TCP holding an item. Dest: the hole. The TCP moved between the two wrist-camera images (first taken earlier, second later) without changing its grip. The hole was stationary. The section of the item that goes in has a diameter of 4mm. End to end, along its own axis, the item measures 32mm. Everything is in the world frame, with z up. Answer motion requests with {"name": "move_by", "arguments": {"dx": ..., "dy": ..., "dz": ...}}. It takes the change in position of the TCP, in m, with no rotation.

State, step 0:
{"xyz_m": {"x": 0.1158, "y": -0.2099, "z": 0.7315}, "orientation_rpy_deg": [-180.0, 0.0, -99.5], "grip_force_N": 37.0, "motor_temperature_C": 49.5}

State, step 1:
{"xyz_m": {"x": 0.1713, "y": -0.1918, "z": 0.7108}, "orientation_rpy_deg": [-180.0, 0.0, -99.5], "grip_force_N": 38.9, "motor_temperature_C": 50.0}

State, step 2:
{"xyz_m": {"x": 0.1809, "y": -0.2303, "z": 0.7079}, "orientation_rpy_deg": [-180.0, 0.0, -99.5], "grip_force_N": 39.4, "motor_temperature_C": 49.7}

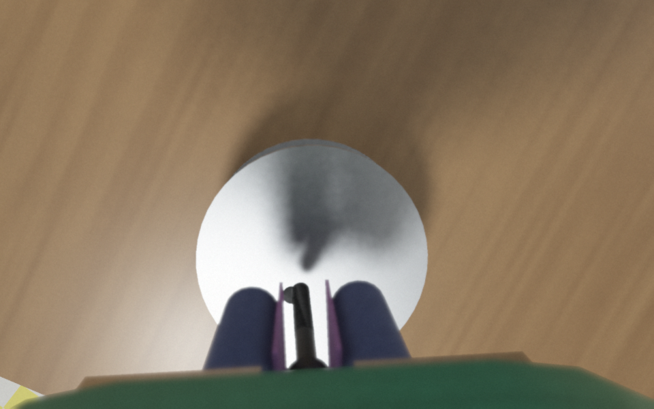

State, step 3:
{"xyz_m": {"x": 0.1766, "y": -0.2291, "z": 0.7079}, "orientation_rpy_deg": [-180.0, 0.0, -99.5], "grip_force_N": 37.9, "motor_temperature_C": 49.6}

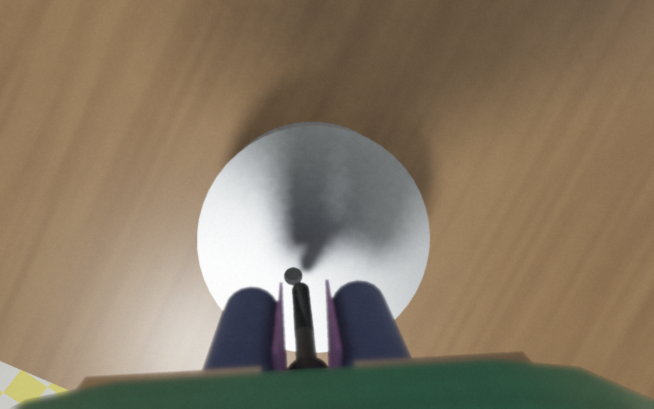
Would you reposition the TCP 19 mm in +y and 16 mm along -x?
{"name": "move_by", "arguments": {"dx": -0.0160, "dy": 0.0190, "dz": 0.0000}}
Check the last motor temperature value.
49.6 C
